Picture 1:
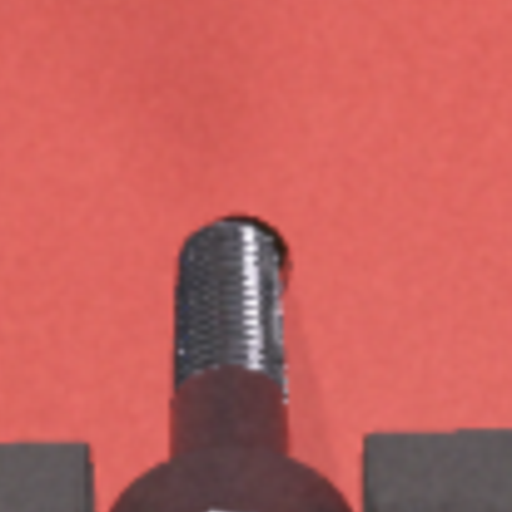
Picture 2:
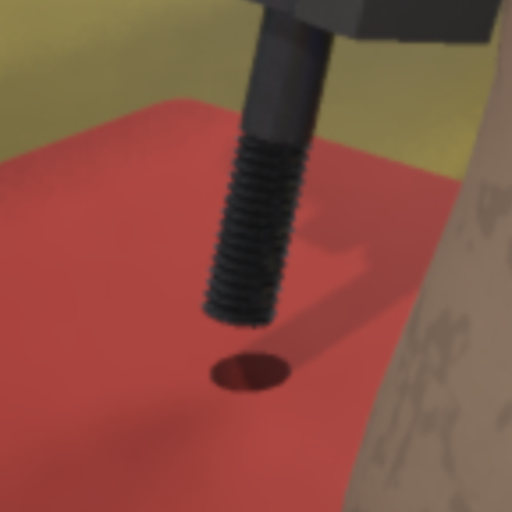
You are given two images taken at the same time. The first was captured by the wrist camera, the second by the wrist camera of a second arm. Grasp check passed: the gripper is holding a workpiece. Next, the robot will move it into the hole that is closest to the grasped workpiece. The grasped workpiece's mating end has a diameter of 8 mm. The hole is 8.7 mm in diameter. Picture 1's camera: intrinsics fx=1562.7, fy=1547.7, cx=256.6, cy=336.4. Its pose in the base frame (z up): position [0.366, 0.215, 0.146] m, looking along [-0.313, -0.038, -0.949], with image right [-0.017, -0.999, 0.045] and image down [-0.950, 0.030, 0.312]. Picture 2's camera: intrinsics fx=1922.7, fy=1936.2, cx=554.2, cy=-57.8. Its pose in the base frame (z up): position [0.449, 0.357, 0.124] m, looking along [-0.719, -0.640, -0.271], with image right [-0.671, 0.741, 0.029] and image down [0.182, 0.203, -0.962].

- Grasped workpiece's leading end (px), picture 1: [227, 263]
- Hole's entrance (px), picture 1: [238, 266]
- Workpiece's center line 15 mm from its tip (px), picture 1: [228, 373]
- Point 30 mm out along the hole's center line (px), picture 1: [255, 393]
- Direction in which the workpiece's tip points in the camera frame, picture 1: [-0.02, -0.54, 0.84]
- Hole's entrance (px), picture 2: [250, 372]
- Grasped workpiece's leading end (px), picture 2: [237, 315]
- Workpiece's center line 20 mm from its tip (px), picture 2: [276, 129]
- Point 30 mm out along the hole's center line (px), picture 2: [246, 105]
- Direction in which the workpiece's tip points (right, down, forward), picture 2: [-0.22, 0.97, 0.10]
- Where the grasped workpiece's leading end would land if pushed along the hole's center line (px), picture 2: [238, 383]
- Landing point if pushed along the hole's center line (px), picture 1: [224, 237]
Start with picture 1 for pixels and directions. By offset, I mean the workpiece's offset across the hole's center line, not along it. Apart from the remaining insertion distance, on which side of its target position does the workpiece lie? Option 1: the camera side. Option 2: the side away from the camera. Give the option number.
1
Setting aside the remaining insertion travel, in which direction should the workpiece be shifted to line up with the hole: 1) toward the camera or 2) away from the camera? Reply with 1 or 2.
2
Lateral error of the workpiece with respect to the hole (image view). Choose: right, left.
Left
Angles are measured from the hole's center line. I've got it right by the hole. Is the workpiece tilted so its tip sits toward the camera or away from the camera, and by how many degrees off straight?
Tip toward the camera, 15°
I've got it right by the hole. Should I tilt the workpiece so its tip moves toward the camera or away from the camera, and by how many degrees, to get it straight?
Tip away from the camera, 15°
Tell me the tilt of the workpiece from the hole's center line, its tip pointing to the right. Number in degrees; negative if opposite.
3
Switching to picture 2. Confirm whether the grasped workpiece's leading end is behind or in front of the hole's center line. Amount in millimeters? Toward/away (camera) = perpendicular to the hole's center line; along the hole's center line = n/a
2 mm in front
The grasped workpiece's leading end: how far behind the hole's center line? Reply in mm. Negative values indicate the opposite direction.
-2
